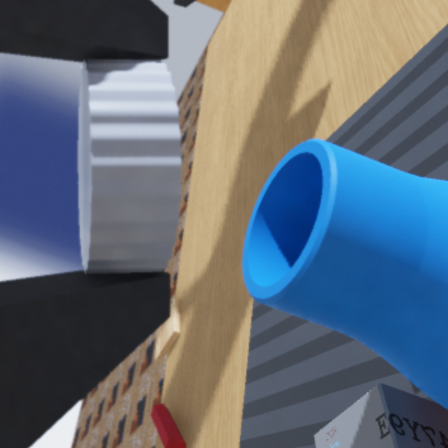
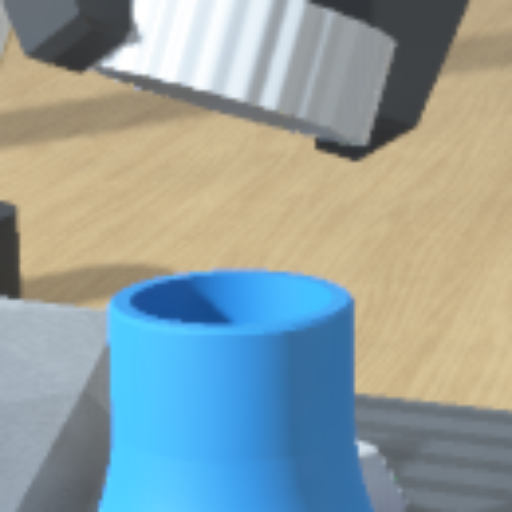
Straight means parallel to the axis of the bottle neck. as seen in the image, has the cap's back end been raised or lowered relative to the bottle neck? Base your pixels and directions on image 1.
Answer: it's been lowered.

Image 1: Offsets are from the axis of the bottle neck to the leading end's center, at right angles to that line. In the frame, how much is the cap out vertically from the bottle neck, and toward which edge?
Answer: 0.9 mm, toward the top edge

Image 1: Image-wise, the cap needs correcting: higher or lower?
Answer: Lower

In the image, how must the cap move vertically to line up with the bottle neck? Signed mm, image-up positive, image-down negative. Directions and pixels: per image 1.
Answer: -0.9 mm

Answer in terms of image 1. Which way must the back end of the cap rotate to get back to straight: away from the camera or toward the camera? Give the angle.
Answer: Away from the camera, 3°

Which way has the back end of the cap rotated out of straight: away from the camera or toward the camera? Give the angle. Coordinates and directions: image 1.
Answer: Toward the camera, 3°

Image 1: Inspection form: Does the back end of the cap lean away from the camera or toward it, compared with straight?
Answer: The back end leans 3° toward the camera.
